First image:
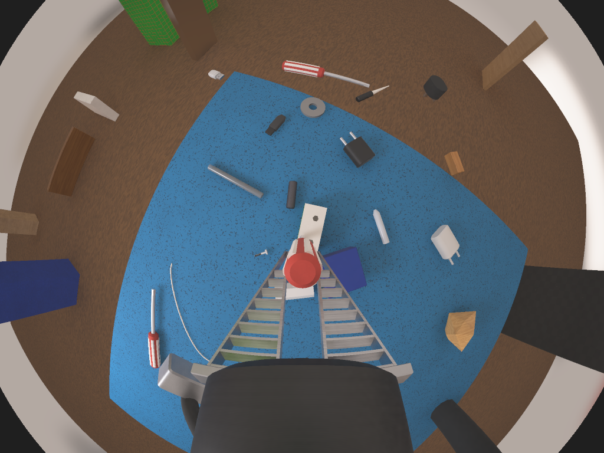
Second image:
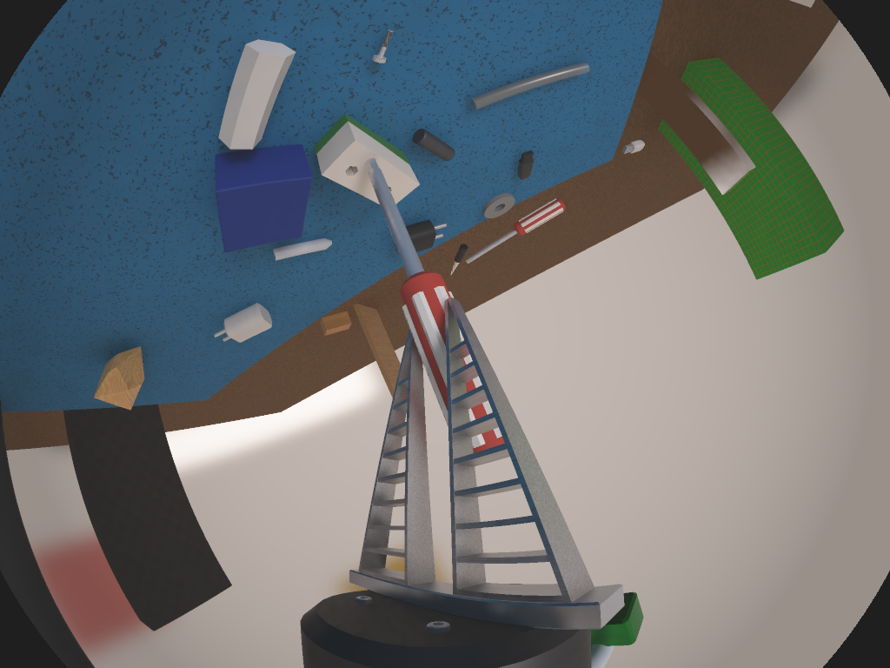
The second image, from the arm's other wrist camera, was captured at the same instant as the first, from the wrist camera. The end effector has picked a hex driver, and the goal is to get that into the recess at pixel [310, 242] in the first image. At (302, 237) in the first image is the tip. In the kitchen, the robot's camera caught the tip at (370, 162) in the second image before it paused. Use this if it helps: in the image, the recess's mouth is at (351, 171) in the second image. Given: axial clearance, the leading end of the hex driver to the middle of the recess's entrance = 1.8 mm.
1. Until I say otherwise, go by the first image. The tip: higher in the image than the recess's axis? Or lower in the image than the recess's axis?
higher
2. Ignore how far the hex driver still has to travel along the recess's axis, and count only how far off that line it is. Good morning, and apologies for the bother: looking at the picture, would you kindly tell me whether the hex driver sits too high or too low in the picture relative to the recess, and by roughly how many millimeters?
Too high, by 6.0 mm
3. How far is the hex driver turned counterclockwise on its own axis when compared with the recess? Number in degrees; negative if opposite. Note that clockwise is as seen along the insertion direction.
12
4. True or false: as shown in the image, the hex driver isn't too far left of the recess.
False
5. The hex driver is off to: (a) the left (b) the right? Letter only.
a
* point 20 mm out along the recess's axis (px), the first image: (311, 244)
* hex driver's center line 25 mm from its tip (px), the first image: (302, 240)
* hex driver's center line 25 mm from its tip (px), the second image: (382, 190)
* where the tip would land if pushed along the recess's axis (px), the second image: (370, 160)
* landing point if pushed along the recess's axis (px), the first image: (302, 237)
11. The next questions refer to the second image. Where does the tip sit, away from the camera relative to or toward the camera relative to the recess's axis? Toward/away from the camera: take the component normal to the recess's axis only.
toward
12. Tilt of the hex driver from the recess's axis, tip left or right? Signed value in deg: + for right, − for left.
0
